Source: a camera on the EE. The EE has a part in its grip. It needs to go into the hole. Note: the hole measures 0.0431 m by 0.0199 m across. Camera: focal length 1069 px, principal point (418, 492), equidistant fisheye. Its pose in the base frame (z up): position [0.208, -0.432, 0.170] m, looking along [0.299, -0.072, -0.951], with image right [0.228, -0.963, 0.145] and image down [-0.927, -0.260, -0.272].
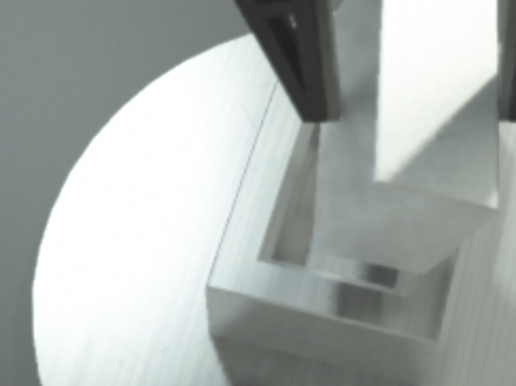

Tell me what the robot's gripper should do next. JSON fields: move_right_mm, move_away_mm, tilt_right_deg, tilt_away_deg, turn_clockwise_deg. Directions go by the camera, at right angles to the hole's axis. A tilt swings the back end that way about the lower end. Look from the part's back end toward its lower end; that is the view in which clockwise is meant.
{"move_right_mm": -0.9, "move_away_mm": 4.6, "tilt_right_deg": -17, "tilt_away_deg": 2, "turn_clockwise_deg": 12}

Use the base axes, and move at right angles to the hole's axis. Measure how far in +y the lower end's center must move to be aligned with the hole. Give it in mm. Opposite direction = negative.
1.3

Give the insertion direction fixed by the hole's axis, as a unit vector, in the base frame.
[0.00, 0.00, -1.00]

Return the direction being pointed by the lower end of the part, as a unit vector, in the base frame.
[0.00, 0.30, -0.95]

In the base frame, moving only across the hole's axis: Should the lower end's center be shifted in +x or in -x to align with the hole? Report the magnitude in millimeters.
+x, 4.4 mm

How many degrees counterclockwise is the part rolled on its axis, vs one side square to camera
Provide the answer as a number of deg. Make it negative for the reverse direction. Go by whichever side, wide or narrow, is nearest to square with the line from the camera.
32

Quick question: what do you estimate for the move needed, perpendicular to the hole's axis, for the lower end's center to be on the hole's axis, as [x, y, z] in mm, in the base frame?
[4.4, 1.3, 0.0]

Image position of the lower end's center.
(373, 144)

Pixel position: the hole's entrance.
(365, 157)

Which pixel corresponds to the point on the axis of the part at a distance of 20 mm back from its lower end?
(430, 79)

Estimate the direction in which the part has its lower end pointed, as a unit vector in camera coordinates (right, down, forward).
[-0.43, 0.18, 0.89]

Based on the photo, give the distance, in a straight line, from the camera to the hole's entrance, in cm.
17.8 cm

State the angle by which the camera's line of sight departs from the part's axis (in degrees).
37°

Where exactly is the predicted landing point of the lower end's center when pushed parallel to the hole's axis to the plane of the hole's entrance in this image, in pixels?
(366, 180)
